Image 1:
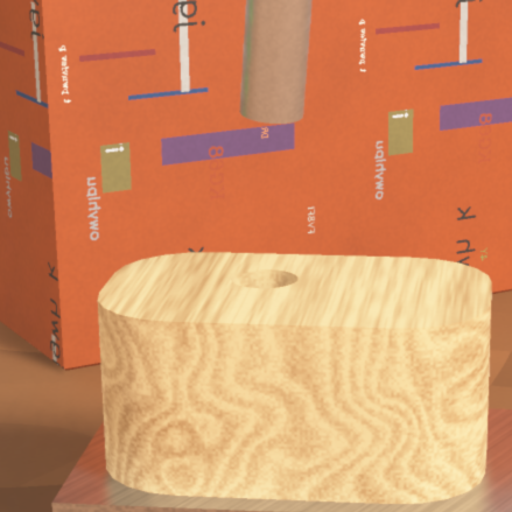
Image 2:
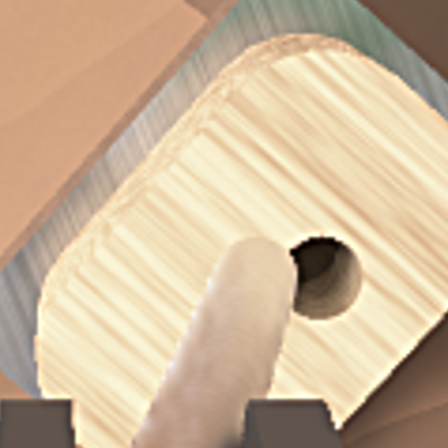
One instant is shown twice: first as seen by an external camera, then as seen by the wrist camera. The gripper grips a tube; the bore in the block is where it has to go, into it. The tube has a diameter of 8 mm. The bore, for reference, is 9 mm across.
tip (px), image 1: (271, 113)
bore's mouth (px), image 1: (264, 278)
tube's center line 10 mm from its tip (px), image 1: (276, 34)
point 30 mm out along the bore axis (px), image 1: (260, 53)
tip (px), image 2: (255, 278)
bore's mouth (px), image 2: (320, 278)
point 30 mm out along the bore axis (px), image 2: (355, 335)
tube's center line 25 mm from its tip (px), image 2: (236, 331)
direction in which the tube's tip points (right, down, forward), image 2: [0.14, -0.25, 0.96]
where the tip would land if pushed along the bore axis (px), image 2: (237, 237)
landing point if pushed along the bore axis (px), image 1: (274, 300)
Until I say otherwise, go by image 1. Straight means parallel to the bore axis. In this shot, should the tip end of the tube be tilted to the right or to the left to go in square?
It should be tilted to the right.
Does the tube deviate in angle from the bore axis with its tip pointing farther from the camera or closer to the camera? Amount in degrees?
7° farther
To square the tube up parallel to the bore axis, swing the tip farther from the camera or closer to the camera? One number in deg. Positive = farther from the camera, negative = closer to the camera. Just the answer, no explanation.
-7
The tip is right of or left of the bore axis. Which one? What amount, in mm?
1.2 mm right
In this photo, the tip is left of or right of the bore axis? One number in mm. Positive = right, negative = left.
1.2
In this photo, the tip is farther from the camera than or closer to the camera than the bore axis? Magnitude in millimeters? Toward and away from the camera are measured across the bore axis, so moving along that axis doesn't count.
9.8 mm closer
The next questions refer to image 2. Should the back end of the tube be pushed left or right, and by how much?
Right, 8°
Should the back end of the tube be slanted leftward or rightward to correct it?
It should be slanted rightward.
